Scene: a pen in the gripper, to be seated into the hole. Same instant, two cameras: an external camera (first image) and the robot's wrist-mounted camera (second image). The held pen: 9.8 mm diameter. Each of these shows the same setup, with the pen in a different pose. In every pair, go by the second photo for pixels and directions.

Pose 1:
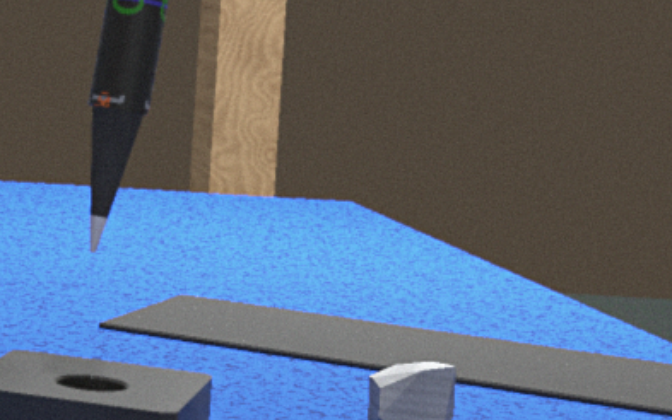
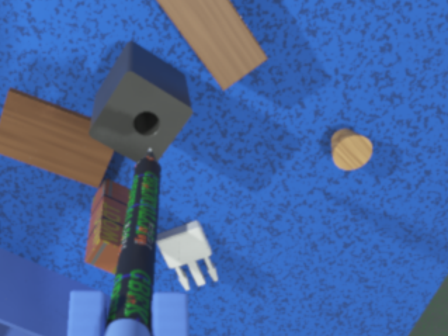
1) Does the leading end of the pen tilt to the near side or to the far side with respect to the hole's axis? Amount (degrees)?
far side, 8.2°
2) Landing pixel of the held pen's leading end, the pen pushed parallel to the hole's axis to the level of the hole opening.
(149, 127)
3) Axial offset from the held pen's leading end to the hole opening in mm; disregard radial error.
21.2 mm

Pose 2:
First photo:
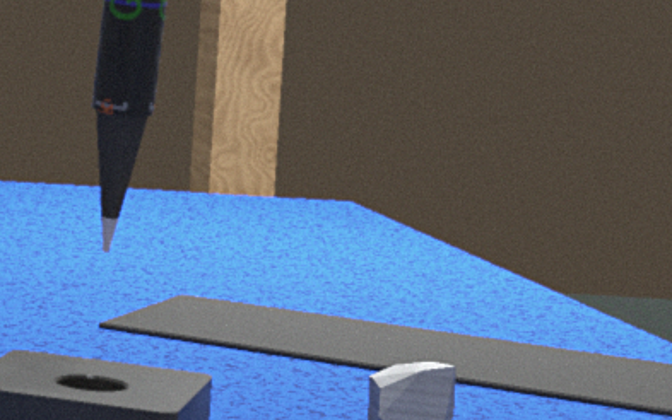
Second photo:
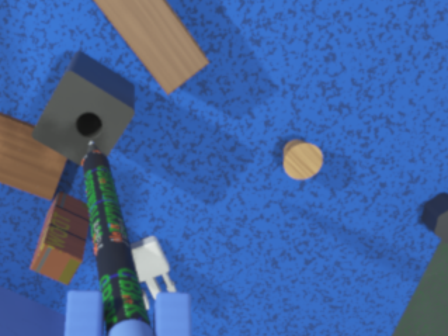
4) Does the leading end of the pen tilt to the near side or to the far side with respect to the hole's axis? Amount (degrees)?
far side, 2.2°
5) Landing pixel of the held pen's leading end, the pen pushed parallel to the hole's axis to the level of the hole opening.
(95, 125)
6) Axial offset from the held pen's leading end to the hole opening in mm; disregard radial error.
21.6 mm

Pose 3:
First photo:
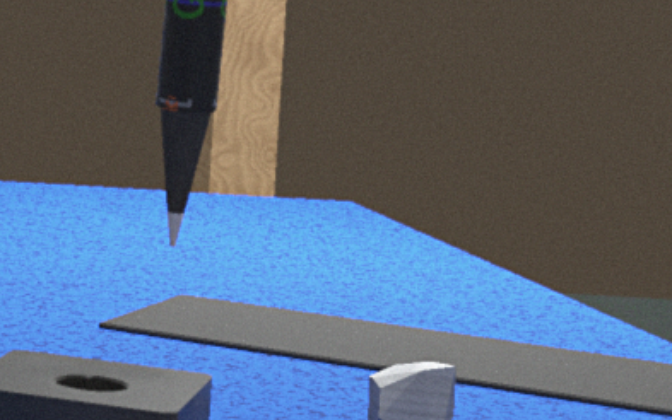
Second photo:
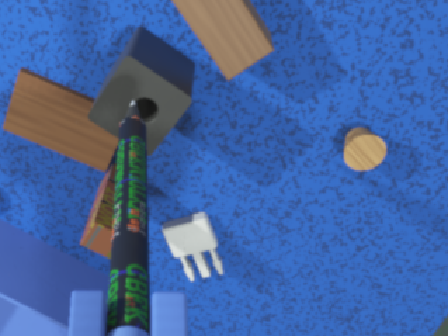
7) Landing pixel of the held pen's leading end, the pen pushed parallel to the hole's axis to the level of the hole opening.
(140, 81)
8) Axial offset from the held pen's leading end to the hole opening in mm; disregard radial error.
22.2 mm
